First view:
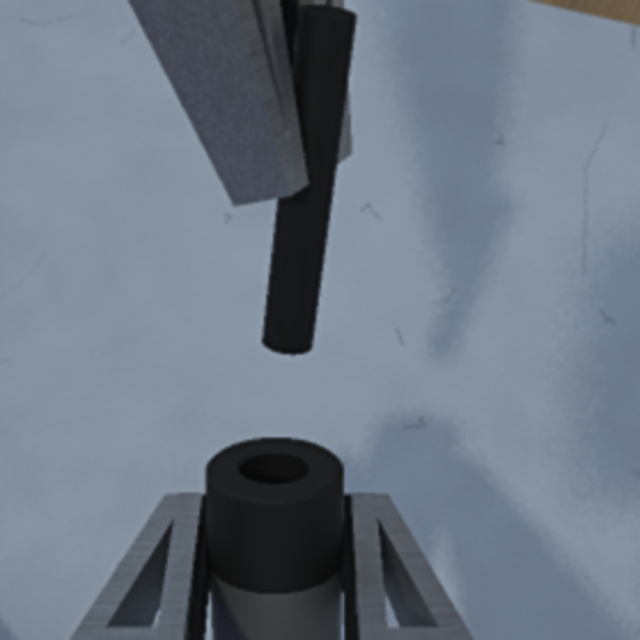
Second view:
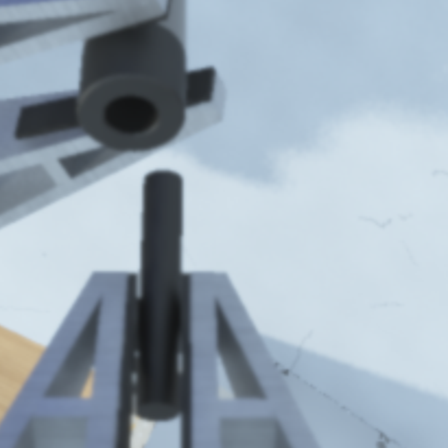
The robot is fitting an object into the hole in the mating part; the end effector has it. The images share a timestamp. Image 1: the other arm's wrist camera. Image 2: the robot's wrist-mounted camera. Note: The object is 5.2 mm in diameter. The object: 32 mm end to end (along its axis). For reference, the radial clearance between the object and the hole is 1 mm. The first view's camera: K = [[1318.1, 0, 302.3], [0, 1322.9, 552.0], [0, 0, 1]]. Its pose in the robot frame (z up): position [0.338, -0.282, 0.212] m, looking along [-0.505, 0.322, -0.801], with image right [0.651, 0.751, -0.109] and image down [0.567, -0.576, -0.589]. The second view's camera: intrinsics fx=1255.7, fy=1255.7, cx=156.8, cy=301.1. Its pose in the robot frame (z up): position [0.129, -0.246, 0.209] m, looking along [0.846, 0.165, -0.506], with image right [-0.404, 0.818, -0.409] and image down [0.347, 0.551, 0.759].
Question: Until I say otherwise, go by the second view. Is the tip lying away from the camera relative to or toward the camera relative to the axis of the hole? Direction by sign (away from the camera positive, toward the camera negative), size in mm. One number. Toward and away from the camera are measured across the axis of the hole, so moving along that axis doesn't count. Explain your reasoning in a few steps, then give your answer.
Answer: The second view: tip at [163, 181], hole at [131, 116]
The first view: tip at [287, 343], hole at [274, 466]
Let g be the gap along the axis, d the offset away from the second view's camera, and s the offset to the right in the second view
s ≈ 4.4 mm
In the second view it looks 7.9 mm out along the axis: 0.7 g + 0.71 d - 0.01 s = 7.9
In the first view it looks 12.5 mm out along the axis: 0.89 g - 0.21 d + 0.41 s = 12.5
Solving: g = 11.9 mm, d = -0.5 mm
So: -0.5

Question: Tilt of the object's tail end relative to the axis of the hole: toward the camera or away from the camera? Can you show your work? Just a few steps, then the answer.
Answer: Tip at [163, 181]
30 mm back along its center line: [157, 396]
If it were straight, that would be at [158, 379]
The difference has a component of 18.9 px away from the camera
At about 4.8 px/mm, that's 18.9 / 4.8 = 3.9 mm
Its tail end leans asin(3.9 / 30) = 7° that way, so its tip points toward the camera
So: away

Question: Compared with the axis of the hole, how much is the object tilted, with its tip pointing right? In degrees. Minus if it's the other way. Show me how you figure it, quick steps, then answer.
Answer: Tip at [163, 181]
30 mm back along its center line: [157, 396]
If it were straight, that would be at [158, 379]
The difference has a component of 0.3 px left
At about 8.8 px/mm, that's 0.3 / 8.8 = 0.0 mm
Its tail end leans asin(0.0 / 30) = 0° that way
So: 0
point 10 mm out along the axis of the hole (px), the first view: [273, 377]
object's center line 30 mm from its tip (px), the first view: [324, 36]
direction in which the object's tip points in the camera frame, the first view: [-0.12, 0.82, 0.56]
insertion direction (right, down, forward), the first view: [0.00, 0.85, 0.52]
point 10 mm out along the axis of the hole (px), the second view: [128, 172]
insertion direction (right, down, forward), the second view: [0.02, -0.80, 0.60]
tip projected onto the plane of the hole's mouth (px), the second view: [164, 114]
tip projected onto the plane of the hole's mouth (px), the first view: [287, 447]

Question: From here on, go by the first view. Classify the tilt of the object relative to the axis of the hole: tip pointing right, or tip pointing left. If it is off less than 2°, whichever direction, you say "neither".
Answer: left
